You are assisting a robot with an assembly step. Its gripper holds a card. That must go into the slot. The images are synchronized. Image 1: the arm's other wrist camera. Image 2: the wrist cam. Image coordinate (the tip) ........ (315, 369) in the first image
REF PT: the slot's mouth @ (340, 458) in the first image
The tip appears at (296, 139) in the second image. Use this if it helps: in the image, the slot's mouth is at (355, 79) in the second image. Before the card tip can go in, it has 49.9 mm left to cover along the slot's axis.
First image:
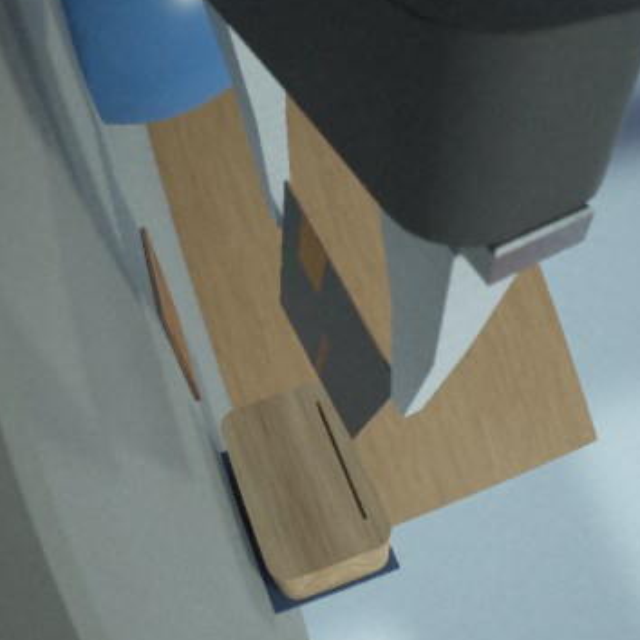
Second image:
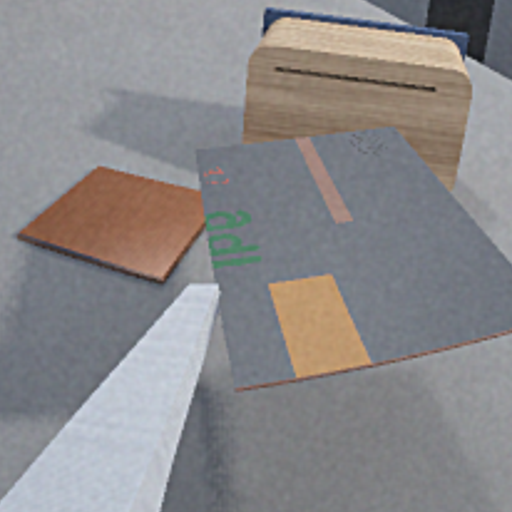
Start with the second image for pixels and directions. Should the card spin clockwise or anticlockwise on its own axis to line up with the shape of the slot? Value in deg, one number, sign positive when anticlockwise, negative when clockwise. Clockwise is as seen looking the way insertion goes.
-7.8

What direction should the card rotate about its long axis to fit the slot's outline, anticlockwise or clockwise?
clockwise

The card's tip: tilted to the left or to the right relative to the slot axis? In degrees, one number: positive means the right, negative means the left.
-17.8

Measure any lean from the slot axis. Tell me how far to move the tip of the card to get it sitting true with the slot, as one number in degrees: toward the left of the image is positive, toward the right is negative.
-17.8°

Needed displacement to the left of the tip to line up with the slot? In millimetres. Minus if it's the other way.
-13.2

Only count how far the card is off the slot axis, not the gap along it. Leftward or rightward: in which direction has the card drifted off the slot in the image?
Leftward
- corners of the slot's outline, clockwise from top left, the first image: (315, 403), (319, 401), (367, 517), (362, 518)
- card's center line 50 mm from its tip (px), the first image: (327, 326)
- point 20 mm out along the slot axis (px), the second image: (352, 100)
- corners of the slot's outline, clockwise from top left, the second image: (276, 67), (434, 87), (433, 92), (276, 71)
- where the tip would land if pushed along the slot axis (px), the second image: (314, 79)
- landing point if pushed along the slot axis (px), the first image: (324, 431)
